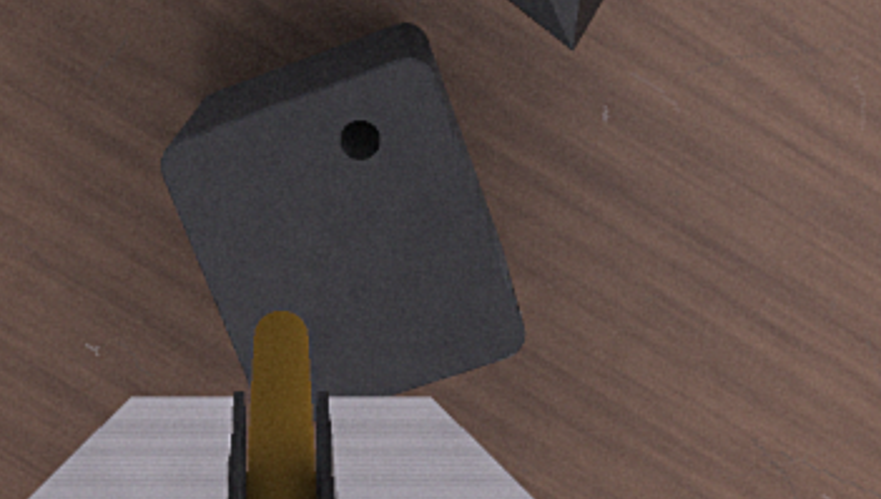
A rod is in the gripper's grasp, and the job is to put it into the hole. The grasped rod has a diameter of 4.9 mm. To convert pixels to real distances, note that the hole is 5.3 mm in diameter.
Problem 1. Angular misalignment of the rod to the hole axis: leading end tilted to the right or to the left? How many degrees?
5 degrees left
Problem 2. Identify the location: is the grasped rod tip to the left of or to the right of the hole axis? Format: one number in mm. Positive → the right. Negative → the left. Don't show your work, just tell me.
-5.8
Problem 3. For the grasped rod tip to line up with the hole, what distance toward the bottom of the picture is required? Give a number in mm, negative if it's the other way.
-6.2
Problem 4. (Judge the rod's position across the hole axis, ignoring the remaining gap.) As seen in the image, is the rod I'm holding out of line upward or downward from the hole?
downward
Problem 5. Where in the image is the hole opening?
(360, 140)
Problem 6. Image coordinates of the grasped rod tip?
(281, 333)
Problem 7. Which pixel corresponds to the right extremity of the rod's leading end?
(300, 333)
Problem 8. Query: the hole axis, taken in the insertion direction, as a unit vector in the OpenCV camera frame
[0.08, -0.27, 0.96]
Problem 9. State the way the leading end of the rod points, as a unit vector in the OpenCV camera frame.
[0.00, -0.27, 0.96]
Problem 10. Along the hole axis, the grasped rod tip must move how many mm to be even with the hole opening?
Hard to tell when looking along the axis: about 47 to 65 mm. A side view would settle it.
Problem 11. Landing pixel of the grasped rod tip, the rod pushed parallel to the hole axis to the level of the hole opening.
(315, 186)
